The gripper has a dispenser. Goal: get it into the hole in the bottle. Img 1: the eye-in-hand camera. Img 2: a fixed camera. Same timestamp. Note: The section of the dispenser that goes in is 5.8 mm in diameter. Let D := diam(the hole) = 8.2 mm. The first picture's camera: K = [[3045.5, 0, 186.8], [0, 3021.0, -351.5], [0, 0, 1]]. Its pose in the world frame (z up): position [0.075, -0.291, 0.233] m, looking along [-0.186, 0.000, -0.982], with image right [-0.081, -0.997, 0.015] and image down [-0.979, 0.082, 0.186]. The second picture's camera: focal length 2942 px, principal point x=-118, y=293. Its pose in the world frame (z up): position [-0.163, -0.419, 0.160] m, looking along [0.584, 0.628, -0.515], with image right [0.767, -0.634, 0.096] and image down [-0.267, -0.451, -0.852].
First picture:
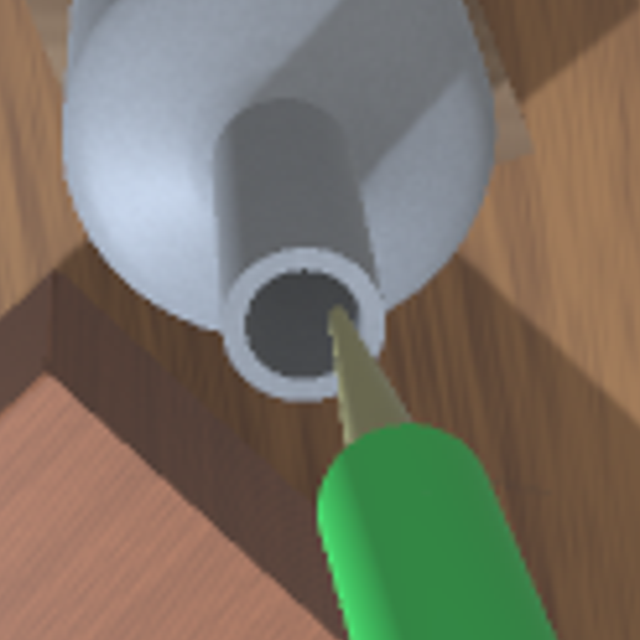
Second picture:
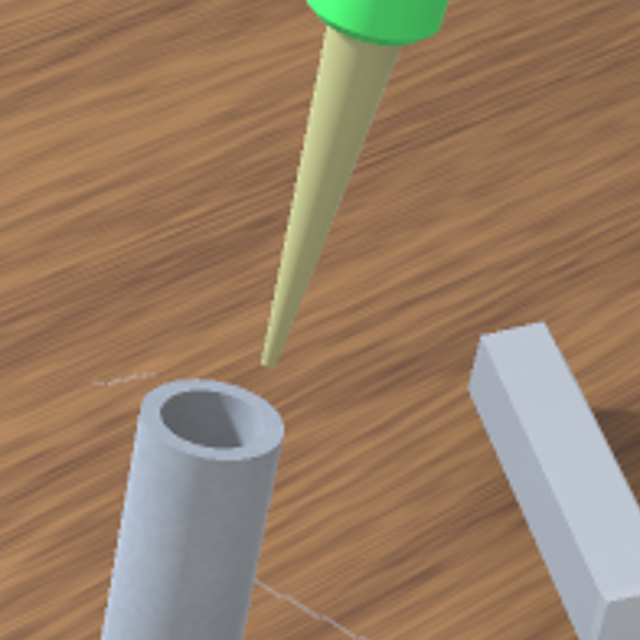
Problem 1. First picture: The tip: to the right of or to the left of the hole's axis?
right
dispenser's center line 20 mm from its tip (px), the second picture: x=333, y=141
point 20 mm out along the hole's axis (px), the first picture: x=320, y=453
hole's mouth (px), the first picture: x=303, y=324
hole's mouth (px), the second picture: x=212, y=419
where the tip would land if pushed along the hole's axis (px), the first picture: x=332, y=283
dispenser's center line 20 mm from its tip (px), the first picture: x=378, y=430
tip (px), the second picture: x=268, y=363
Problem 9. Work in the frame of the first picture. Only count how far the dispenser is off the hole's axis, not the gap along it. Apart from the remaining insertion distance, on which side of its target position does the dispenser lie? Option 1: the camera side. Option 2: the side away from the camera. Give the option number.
1
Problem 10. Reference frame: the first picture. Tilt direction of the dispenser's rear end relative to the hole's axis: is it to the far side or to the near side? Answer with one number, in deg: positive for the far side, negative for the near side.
-2
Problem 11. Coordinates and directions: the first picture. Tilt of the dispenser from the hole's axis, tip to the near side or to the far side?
far side
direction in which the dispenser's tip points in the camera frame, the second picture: [-0.17, 0.83, 0.53]
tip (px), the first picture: x=337, y=315
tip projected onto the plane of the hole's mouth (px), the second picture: x=257, y=422
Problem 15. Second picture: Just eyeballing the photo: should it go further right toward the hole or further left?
It should go further left.
